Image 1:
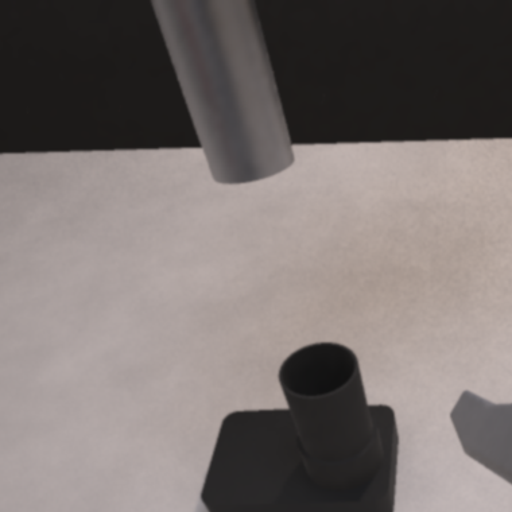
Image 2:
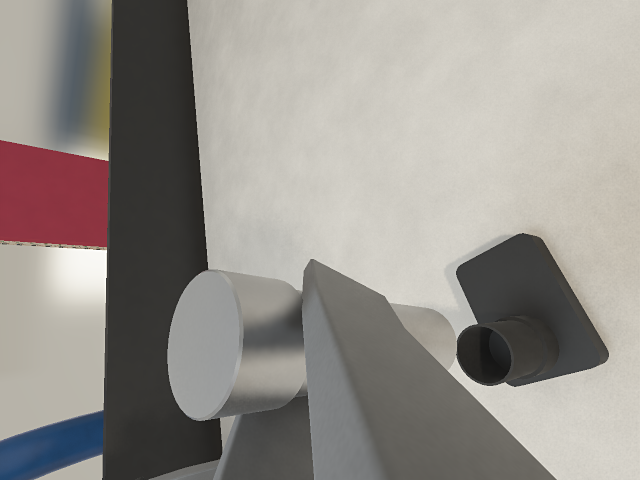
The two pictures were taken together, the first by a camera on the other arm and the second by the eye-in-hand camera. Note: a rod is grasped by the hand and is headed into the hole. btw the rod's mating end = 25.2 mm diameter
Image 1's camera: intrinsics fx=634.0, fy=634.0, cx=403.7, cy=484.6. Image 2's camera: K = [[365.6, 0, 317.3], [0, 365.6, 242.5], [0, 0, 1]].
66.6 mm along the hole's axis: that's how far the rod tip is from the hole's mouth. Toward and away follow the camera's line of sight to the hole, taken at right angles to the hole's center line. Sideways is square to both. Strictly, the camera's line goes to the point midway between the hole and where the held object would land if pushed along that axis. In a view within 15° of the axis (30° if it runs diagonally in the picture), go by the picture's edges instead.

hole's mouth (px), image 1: (318, 369)
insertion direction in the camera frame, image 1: [0.11, 0.60, 0.79]
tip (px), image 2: (423, 342)
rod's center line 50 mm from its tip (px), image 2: (331, 341)
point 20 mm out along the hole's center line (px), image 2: (461, 359)
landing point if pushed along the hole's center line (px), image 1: (305, 340)
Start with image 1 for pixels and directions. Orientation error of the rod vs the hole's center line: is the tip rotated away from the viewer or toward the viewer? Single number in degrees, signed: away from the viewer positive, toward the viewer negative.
-9
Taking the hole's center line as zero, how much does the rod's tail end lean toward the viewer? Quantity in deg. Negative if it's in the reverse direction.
-9
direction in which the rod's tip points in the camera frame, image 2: [0.70, 0.19, 0.69]
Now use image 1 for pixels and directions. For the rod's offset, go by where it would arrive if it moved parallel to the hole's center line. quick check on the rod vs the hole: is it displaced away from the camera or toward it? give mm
away from the camera, 18 mm
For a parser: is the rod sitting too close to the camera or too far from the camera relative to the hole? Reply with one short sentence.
It is too far from the camera.
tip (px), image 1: (253, 167)
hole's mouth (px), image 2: (482, 354)
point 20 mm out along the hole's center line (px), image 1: (305, 325)
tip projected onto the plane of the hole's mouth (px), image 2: (506, 329)
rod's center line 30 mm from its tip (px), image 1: (218, 49)
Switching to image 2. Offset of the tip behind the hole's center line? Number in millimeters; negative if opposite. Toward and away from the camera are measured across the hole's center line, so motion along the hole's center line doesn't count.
-15
